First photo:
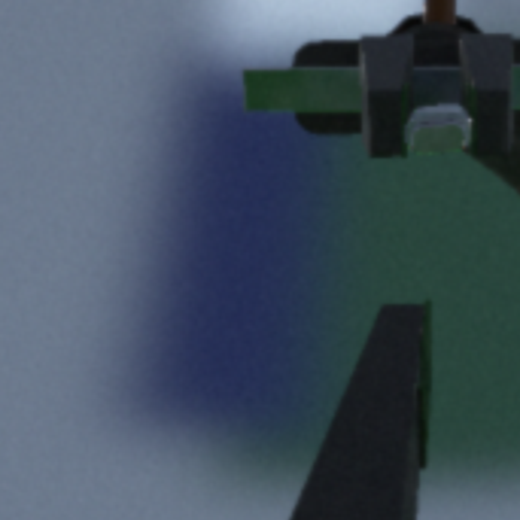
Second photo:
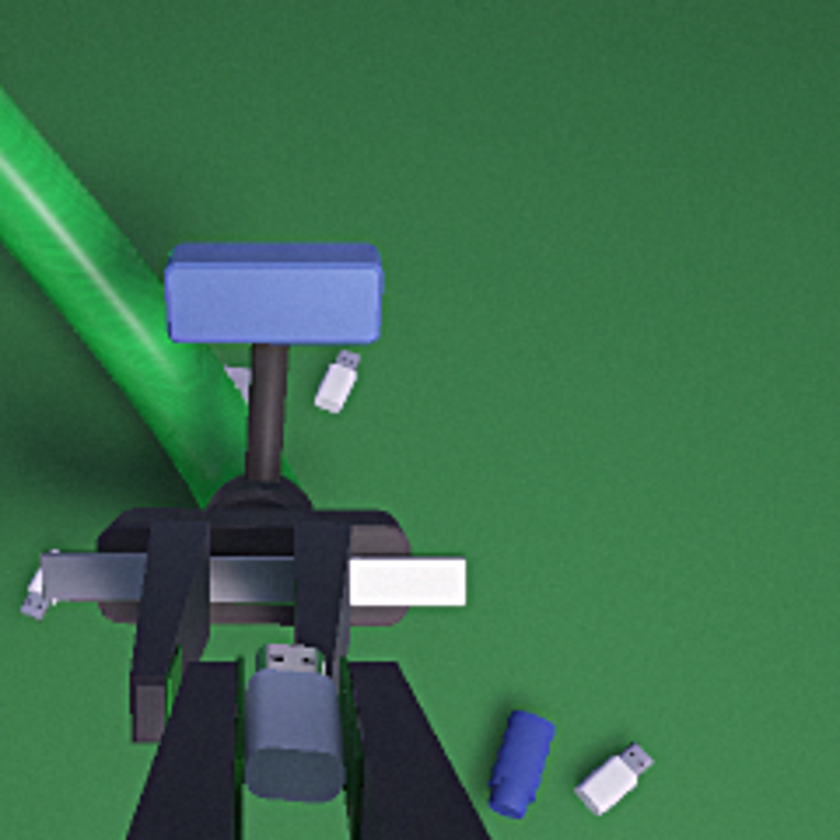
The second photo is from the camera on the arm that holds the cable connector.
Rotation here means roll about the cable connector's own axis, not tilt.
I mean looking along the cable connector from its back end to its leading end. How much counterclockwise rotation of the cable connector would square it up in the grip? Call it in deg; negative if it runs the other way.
6
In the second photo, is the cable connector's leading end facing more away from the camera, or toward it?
Away
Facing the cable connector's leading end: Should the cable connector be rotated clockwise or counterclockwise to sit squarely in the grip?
Clockwise
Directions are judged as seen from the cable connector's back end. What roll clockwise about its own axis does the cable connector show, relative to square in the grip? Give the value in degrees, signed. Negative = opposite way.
6
